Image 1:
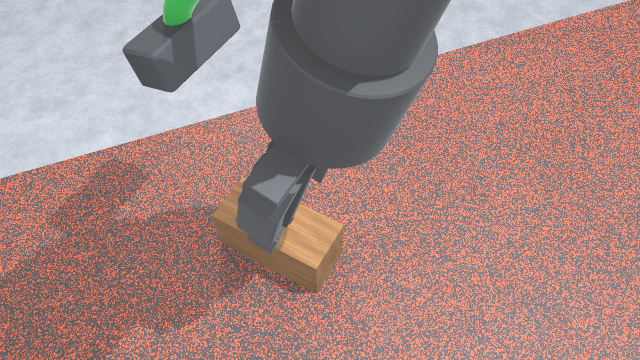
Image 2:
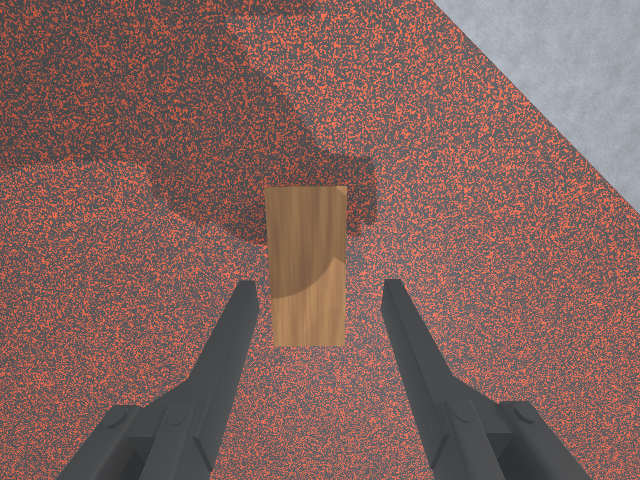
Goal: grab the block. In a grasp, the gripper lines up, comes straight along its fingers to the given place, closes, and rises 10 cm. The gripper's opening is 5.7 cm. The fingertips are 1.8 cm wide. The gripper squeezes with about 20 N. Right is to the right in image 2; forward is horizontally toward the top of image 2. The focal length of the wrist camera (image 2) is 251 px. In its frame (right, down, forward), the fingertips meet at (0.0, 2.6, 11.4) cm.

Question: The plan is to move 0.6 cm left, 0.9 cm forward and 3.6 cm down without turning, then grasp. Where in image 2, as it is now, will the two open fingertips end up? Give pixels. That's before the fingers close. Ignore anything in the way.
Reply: (261, 255) and (357, 254)

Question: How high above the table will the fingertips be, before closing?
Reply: 1.8 cm

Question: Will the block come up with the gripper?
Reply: Yes.

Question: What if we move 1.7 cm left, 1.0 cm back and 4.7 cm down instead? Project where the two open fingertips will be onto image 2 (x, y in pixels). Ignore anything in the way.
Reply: (249, 279) and (337, 278)

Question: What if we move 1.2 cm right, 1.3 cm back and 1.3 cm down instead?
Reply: (288, 309) and (398, 308)
